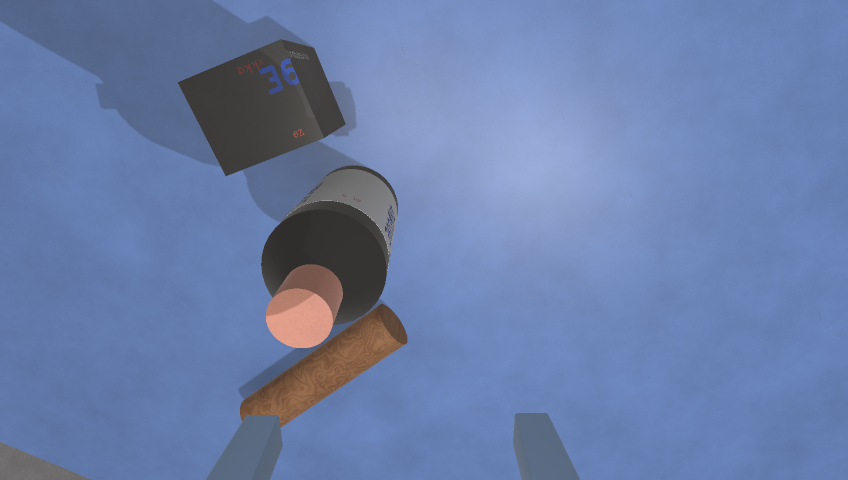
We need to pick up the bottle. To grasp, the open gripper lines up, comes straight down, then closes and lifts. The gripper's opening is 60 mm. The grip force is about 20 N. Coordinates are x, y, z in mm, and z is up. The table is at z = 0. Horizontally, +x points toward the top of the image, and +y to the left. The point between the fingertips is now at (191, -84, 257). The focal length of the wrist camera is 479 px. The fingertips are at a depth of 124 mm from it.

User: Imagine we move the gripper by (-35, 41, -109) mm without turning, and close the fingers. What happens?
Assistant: The fingers miss it, and close on air.

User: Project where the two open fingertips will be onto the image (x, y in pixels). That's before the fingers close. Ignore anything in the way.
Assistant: (266, 334) and (387, 333)

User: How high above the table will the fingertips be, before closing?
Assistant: 148 mm

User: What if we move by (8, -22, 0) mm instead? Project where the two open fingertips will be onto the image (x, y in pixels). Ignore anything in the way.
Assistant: (363, 405) and (601, 403)

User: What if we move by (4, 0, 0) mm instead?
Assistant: (279, 419) and (514, 417)

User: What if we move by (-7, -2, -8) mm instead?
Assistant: (300, 431) and (515, 430)

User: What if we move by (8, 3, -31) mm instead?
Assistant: (297, 340) and (488, 339)

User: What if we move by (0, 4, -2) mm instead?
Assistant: (268, 426) and (498, 424)

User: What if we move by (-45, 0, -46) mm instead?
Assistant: (326, 443) and (484, 442)

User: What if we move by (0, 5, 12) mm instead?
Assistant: (242, 469) and (500, 467)
